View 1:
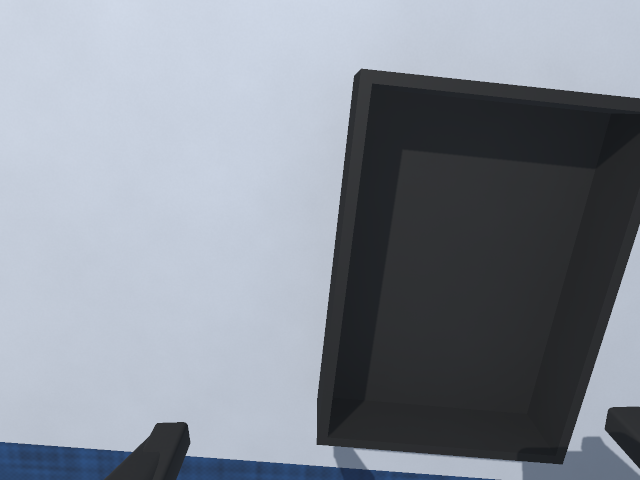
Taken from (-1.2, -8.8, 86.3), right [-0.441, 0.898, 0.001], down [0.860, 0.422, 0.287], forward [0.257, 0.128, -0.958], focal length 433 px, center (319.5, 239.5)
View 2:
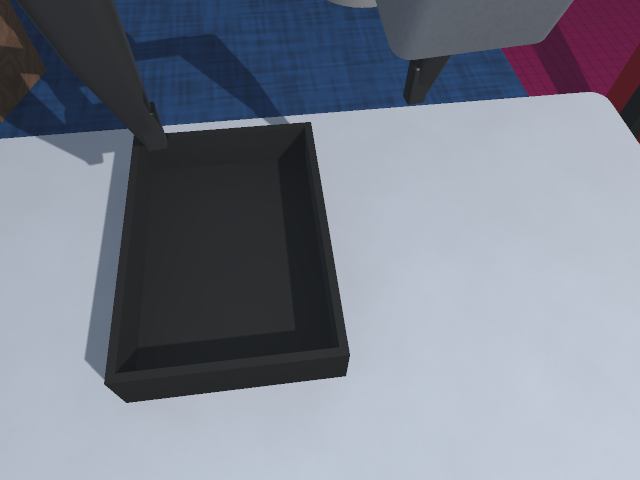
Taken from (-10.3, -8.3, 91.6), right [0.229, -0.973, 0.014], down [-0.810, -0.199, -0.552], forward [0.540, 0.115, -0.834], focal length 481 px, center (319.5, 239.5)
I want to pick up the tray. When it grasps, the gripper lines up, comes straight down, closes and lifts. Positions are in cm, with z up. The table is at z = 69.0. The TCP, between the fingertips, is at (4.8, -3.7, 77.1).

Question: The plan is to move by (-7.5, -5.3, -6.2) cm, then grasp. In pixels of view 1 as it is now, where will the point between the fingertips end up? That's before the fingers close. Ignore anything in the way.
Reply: (335, 65)

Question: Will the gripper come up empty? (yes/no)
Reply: yes

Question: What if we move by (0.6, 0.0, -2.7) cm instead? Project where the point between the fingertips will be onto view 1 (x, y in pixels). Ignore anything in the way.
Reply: (372, 380)

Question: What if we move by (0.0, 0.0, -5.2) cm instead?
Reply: (372, 327)

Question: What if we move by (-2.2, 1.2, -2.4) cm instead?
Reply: (453, 327)

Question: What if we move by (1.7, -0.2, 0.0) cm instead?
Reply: (357, 471)

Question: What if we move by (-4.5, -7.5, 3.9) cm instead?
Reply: (78, 137)

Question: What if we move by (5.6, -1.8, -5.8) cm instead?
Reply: (266, 414)

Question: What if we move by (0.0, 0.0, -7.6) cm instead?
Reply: (365, 299)
